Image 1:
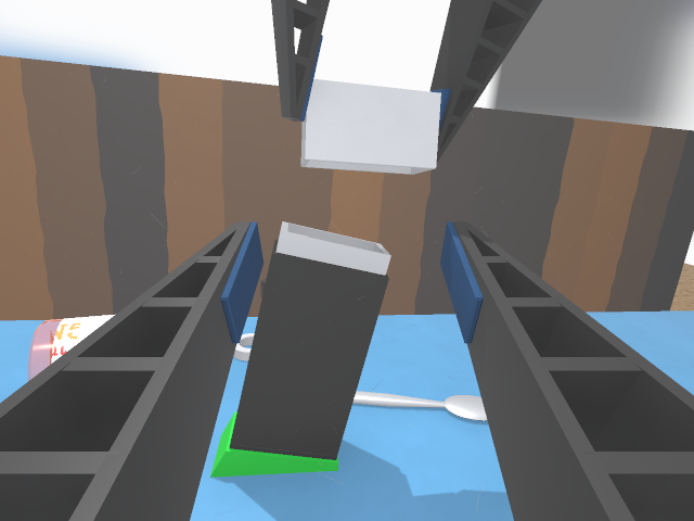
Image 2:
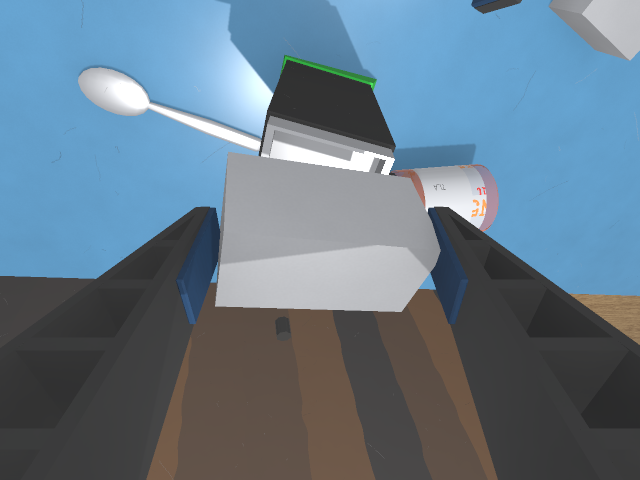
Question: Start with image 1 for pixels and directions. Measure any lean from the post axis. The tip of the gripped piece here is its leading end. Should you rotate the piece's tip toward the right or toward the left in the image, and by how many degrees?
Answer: Toward the left, 12°

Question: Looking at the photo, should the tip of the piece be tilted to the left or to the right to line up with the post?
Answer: To the left.

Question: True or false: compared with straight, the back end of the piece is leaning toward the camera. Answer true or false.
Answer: false

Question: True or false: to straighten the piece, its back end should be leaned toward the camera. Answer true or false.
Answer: true

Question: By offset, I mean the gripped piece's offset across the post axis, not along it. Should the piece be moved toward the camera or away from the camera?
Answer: away from the camera

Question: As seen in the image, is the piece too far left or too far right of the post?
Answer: Too far right

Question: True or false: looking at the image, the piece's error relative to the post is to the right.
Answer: True
